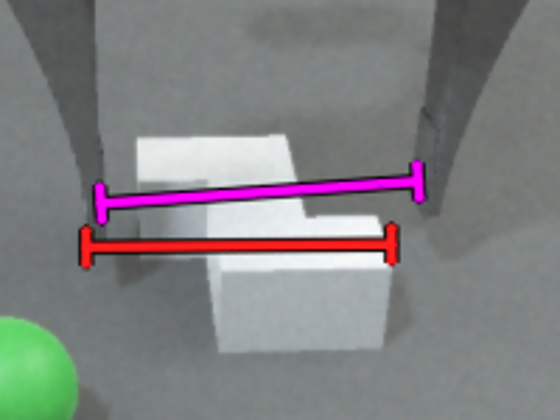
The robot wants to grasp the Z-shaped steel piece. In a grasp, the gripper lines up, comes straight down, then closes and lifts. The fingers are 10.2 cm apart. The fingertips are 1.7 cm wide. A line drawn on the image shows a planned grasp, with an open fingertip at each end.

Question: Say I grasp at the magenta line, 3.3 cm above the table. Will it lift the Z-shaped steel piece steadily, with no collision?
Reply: No.
